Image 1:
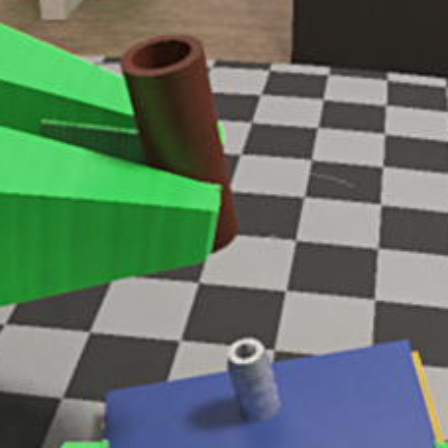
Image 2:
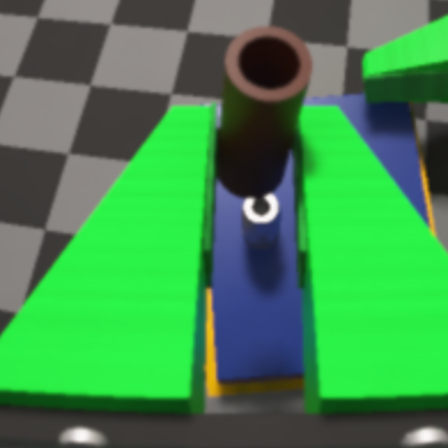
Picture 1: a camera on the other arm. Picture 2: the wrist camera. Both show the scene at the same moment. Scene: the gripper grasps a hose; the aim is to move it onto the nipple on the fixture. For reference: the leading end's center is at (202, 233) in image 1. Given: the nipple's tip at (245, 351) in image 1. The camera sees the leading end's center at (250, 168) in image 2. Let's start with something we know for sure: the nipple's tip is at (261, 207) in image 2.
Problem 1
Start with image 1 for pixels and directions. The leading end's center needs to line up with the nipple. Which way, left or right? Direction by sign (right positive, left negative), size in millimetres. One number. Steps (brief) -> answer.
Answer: Leading end at (202, 233), nipple at (245, 351)
Gap along the axis ≈ 24.0 mm
Pushed straight on, it lands at (231, 345)
Its miss has a component of 12.1 px left
Scale that way ≈ 5.82 px/mm
Offset = 12.1 / 5.82 = 2.1 mm
Final answer: 2.1
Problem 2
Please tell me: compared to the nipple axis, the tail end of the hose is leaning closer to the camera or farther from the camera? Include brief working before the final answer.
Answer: Leading end at (202, 233)
30 mm back along its center line: (164, 66)
If it were straight, that would be at (158, 59)
The difference has a component of 7.2 px closer to the camera
At about 2.75 px/mm, that's 7.2 / 2.75 = 2.6 mm
Its tail end leans asin(2.6 / 30) = 5° that way, so its leading end points farther from the camera
Final answer: closer
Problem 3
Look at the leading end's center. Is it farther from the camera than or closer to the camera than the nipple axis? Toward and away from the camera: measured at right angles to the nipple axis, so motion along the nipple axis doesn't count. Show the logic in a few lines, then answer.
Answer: Image 1: leading end at (202, 233), nipple at (245, 351)
Image 2: leading end at (250, 168), nipple at (261, 207)
Let g be the gap along the axis, d the offset away from image 1's camera, and s the offset to the right in image 1
s ≈ -2.1 mm
In image 1 it looks 19.3 mm out along the axis: 0.74 g + 0.67 d + 0.01 s = 19.3
In image 2 it looks -1.9 mm across the axis (right is positive): -0.98 d - 0.21 s = -1.9
Solving: g = 23.9 mm, d = 2.4 mm
Final answer: farther
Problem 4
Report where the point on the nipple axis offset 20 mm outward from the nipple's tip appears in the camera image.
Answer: (223, 258)
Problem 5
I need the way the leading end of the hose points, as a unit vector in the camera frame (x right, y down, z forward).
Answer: [0.12, 0.62, 0.78]
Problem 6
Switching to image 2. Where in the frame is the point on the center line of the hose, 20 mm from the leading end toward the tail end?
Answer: (261, 107)
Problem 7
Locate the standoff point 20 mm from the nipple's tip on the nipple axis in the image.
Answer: (261, 164)
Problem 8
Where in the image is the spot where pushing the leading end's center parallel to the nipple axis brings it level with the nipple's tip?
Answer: (250, 219)
